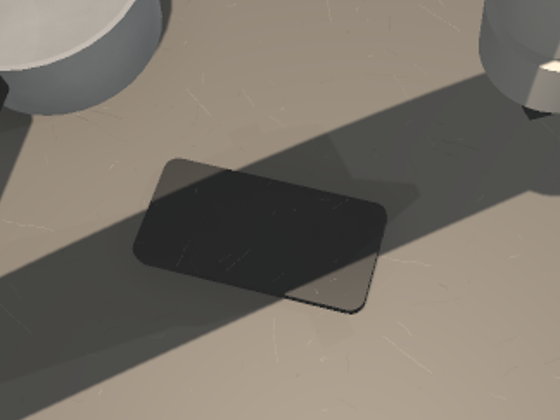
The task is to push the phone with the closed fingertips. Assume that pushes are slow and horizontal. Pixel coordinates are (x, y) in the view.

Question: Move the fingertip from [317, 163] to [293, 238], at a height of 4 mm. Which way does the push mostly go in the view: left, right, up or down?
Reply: down

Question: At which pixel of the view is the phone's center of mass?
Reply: [261, 233]

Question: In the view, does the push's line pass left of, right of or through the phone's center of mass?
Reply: Right of it

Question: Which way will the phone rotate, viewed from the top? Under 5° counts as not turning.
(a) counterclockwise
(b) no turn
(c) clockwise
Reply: c
